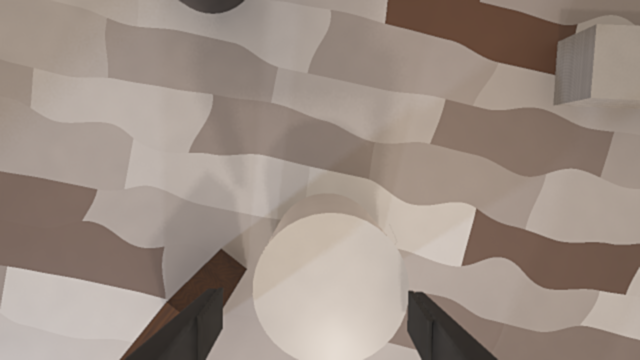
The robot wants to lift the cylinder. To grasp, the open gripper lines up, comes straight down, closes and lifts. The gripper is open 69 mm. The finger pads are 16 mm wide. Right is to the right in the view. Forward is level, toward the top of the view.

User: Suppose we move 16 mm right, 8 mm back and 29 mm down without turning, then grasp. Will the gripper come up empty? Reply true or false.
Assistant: true
